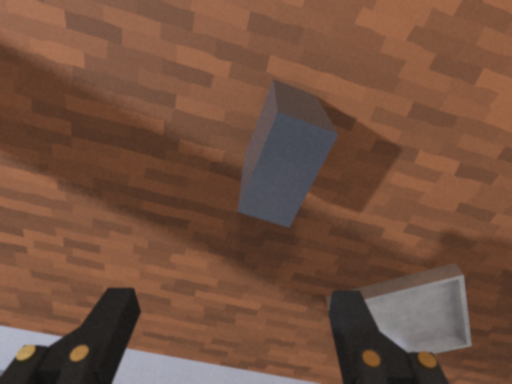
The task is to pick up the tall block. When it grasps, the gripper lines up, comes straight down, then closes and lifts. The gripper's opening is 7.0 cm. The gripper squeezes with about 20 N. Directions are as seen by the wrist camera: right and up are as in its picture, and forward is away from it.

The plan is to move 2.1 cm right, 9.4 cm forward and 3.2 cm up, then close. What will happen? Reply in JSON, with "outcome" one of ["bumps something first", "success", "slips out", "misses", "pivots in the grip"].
{"outcome": "slips out"}

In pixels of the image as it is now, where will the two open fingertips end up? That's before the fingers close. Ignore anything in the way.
(223, 204) and (328, 204)

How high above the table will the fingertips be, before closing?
3.7 cm

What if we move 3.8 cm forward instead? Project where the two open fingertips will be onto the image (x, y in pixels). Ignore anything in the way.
(166, 273) and (310, 275)

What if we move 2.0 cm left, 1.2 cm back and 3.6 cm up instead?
(62, 204) and (276, 206)

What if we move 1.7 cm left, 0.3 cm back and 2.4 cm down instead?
(88, 370) and (285, 374)

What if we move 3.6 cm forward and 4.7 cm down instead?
(166, 372) and (312, 375)

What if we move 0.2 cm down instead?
(137, 306) and (330, 309)

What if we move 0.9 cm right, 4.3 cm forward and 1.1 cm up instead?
(188, 249) and (327, 251)

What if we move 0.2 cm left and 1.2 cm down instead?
(133, 332) and (325, 335)
